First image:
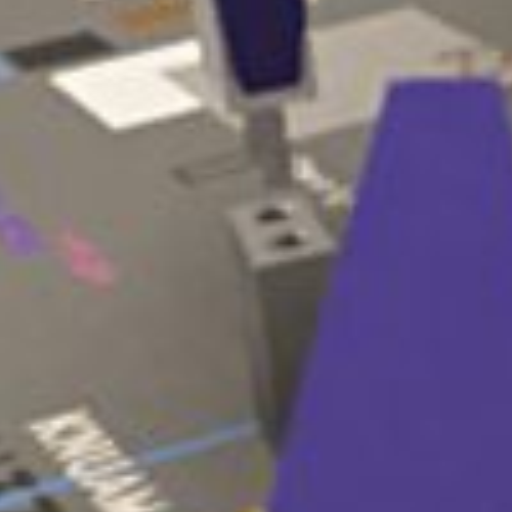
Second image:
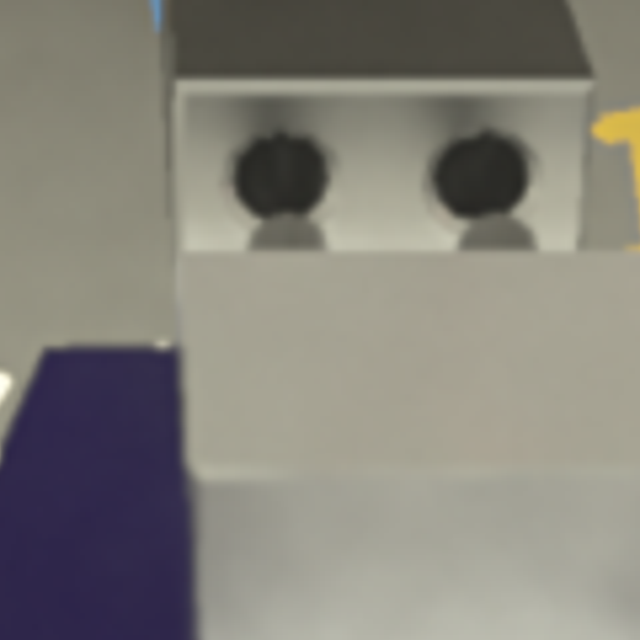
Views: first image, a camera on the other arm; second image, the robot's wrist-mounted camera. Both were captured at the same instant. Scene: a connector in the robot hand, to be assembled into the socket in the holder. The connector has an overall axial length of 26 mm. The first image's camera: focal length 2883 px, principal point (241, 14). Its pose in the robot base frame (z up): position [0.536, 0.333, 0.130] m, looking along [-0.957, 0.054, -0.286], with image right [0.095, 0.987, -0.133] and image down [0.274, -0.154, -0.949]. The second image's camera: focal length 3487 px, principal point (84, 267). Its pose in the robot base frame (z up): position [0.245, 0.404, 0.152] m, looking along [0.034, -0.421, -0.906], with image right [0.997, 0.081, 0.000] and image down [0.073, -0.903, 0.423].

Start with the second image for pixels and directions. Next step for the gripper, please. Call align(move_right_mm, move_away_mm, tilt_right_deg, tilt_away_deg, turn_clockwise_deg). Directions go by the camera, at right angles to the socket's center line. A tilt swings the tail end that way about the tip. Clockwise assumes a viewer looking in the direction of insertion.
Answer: align(0.1, -0.2, 0, 0, 0)
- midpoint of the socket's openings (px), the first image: (280, 226)
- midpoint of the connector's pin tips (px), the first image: (271, 171)
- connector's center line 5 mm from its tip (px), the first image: (264, 124)
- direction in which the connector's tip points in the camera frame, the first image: [0.13, 0.95, 0.29]
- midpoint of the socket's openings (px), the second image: (382, 183)
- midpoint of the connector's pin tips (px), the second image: (391, 251)
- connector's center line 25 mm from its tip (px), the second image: (455, 582)
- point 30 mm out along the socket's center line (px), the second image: (455, 560)
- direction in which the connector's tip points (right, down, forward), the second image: [0.00, -0.42, 0.91]
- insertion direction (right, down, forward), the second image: [0.00, -0.42, 0.91]
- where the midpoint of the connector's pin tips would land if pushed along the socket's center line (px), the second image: (379, 188)
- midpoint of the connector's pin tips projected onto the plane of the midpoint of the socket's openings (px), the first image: (278, 226)
